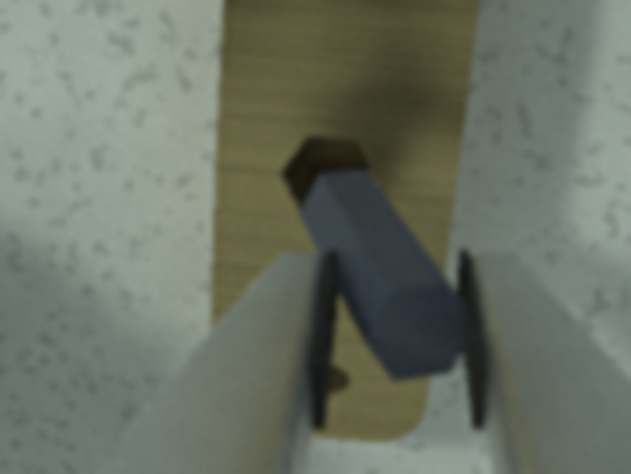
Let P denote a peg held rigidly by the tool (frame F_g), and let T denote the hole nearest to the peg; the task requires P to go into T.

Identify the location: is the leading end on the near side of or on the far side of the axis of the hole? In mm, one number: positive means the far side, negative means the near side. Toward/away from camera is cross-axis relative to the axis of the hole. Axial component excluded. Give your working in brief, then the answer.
Leading end at [344, 209], hole at [329, 178]
Gap along the axis ≈ 5.5 mm
Pushed straight in, it lands at [345, 194]
Its miss has a component of 13.9 px to the far side
Scale that way ≈ 6.14 px/mm
Offset = 13.9 / 6.14 = 2.3 mm
Final answer: +2.3

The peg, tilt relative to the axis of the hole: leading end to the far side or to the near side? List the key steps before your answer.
Leading end at [344, 209]
30 mm back along its center line: [399, 297]
If it were straight, that would be at [334, 314]
The difference has a component of 19.5 px to the near side
At about 7.22 px/mm, that's 19.5 / 7.22 = 2.7 mm
Its rear end leans asin(2.7 / 30) = 5° that way, so its leading end points to the far side
Final answer: Far side

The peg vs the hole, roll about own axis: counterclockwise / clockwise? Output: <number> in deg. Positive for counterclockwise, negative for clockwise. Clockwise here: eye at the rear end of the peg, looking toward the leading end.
+6

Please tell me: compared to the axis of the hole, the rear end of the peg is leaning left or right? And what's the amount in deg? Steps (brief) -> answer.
Leading end at [344, 209]
30 mm back along its center line: [399, 297]
If it were straight, that would be at [334, 314]
The difference has a component of 62.2 px right
At about 8.37 px/mm, that's 62.2 / 8.37 = 7.4 mm
Its rear end leans asin(7.4 / 30) = 14° that way, so its leading end points left
Final answer: Right, 14°
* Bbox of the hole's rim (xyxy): [283, 138, 374, 217]
